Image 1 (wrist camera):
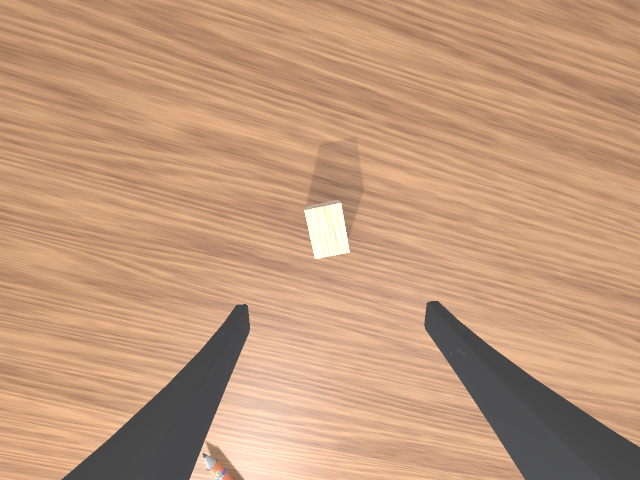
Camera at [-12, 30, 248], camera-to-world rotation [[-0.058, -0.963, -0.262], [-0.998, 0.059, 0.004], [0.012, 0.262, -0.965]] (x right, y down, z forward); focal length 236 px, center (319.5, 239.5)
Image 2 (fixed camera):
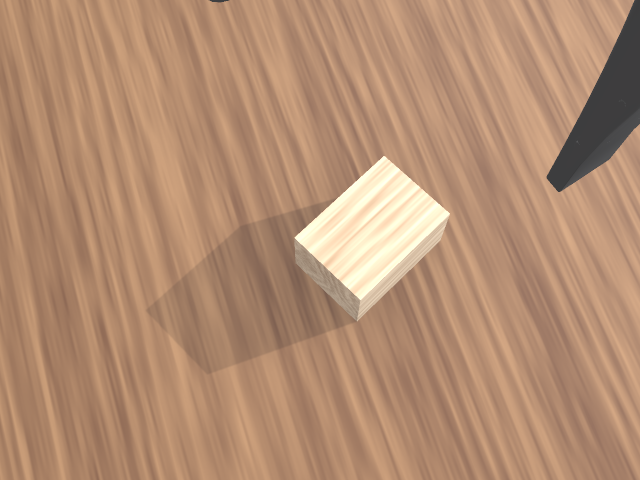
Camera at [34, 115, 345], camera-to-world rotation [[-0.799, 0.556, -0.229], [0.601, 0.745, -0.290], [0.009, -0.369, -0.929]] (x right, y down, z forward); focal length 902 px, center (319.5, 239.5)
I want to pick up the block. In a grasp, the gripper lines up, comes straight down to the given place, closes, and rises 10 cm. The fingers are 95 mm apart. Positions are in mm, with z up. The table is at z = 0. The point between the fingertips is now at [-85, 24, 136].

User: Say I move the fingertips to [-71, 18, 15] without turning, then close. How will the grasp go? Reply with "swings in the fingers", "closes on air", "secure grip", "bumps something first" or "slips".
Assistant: secure grip

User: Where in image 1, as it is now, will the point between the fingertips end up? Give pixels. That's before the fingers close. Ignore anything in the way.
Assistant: [333, 235]

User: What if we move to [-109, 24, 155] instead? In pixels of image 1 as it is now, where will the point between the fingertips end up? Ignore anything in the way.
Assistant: [342, 383]

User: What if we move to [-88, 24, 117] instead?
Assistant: [335, 303]

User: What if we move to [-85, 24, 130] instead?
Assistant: [336, 310]

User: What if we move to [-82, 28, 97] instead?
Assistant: [326, 281]

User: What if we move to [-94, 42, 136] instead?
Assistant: [304, 333]

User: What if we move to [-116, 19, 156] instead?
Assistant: [353, 395]

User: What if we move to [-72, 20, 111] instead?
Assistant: [339, 275]

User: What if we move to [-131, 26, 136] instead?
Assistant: [337, 384]
